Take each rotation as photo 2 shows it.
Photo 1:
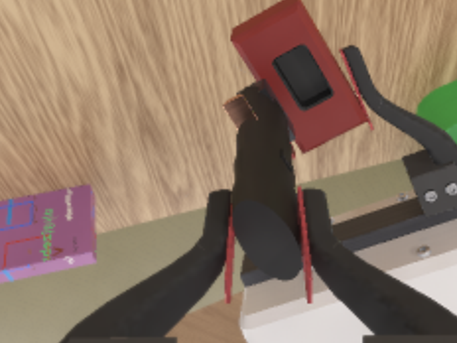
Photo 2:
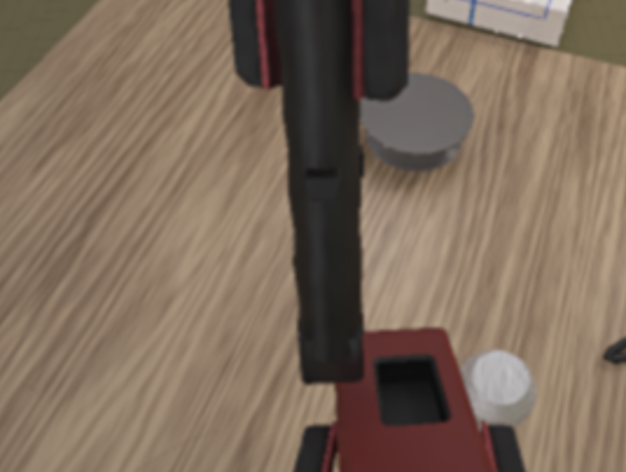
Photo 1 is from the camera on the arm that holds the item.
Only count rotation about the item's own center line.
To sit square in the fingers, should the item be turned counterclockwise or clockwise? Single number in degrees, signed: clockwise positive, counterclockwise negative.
+28
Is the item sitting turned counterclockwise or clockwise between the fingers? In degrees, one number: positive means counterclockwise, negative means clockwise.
+28
